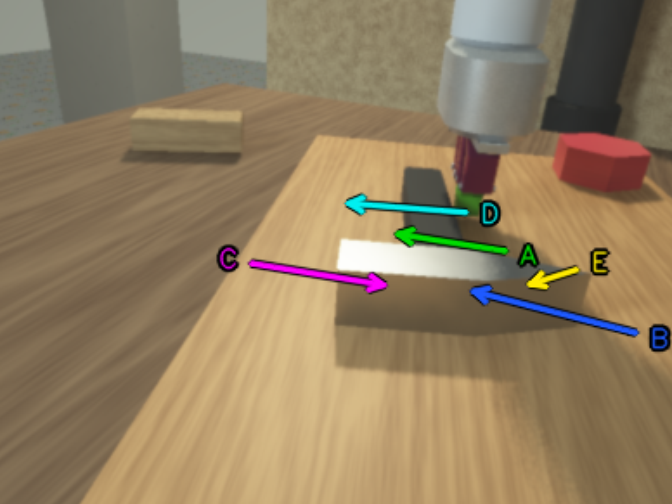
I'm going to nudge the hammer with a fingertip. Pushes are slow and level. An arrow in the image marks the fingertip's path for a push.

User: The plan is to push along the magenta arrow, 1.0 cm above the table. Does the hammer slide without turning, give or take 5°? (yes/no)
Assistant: yes

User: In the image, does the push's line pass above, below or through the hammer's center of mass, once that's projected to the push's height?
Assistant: Through it

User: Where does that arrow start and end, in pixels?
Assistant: From [252, 263] to [383, 284]
